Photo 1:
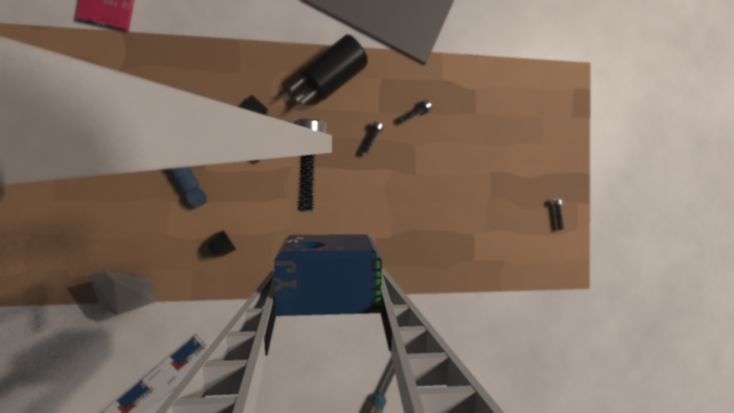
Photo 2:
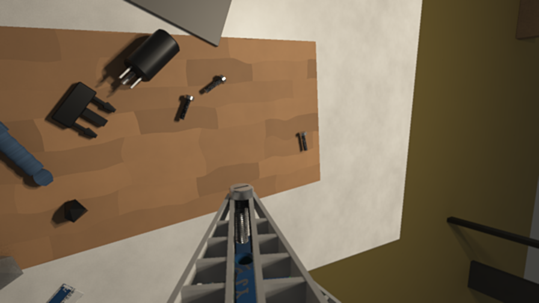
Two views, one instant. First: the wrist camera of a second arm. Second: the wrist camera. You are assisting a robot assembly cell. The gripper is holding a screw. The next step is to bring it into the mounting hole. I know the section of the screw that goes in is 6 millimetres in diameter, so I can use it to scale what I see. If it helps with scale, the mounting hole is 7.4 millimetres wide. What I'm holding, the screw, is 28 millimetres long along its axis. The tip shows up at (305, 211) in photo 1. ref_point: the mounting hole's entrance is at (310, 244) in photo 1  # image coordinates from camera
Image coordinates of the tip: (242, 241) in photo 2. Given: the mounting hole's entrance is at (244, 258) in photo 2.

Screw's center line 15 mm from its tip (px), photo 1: (307, 163)
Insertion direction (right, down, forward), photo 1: [-0.01, 0.99, 0.12]
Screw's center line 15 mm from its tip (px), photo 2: (241, 212)
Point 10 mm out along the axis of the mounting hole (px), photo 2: (244, 241)
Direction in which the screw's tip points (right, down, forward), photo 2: [0.00, 0.97, 0.25]
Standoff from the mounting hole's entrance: 11.1 mm
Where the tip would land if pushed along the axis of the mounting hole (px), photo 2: (242, 260)
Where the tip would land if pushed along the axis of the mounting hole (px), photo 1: (305, 245)
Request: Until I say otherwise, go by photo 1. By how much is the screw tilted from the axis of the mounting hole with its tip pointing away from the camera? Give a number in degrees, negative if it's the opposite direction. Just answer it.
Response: -2
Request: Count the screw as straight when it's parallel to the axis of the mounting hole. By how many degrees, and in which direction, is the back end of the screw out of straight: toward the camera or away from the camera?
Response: 2°, away from the camera
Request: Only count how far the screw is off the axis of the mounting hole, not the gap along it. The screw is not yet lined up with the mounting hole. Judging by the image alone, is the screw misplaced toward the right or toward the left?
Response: Toward the left
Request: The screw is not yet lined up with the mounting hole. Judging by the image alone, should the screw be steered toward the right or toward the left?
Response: Toward the right
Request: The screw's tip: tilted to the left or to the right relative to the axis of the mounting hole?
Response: Left
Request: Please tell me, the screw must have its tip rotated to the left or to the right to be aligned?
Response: To the right.
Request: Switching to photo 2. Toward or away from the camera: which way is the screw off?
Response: Toward the camera
